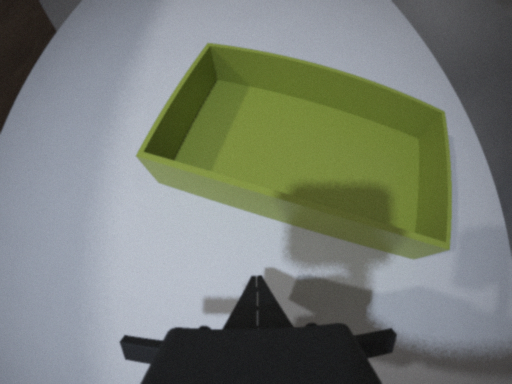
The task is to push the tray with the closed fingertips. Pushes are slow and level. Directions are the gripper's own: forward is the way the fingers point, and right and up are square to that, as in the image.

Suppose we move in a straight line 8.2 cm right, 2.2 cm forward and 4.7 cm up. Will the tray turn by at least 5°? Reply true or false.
true

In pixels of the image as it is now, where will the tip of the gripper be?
[380, 195]

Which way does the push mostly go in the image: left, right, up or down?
right

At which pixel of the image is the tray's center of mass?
[310, 145]
